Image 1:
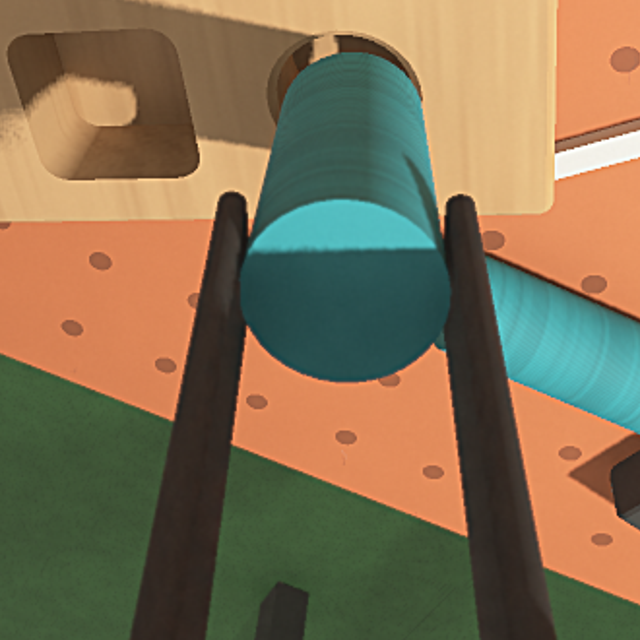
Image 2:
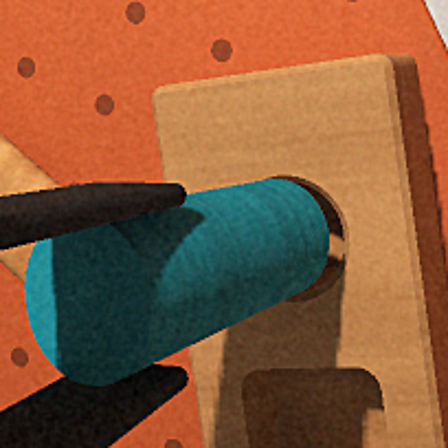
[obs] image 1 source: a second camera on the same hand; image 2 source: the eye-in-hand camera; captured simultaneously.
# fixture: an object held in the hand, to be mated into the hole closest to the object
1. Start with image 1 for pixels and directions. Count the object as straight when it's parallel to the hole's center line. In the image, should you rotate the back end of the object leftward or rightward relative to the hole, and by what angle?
Leftward, 2°

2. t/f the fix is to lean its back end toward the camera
false

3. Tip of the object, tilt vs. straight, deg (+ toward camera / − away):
-12°

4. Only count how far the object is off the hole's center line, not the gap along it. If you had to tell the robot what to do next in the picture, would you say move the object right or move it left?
I'd say move it left.

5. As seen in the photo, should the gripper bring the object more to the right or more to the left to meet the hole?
It should bring it more to the left.
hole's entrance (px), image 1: (343, 100)
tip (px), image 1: (351, 119)
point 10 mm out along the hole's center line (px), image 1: (339, 125)
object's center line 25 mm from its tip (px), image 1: (349, 170)
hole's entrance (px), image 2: (287, 239)
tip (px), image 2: (277, 237)
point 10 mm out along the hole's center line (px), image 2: (275, 248)
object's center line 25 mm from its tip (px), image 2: (221, 255)
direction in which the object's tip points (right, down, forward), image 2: [0.46, -0.01, 0.89]
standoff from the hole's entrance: 8 mm
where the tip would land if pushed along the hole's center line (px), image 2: (286, 230)
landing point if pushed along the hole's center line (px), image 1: (355, 100)

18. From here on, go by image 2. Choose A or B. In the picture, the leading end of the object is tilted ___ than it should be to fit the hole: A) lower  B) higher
A

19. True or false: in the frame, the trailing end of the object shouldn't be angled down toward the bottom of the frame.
False

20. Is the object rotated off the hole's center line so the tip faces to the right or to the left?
right

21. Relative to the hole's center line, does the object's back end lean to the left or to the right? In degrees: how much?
11° left

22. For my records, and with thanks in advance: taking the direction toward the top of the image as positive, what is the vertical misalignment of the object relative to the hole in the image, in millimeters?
+2 mm

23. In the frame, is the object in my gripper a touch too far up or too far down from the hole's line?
up
